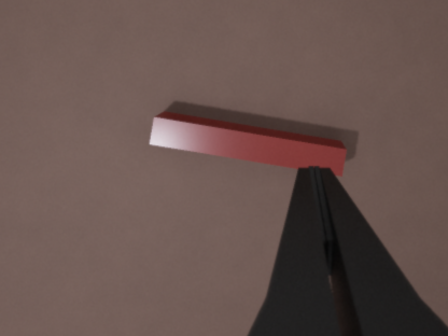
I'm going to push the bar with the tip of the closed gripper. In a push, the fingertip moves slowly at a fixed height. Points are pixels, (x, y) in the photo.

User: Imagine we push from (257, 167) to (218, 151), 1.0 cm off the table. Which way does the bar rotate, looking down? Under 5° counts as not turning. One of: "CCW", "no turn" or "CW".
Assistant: no turn
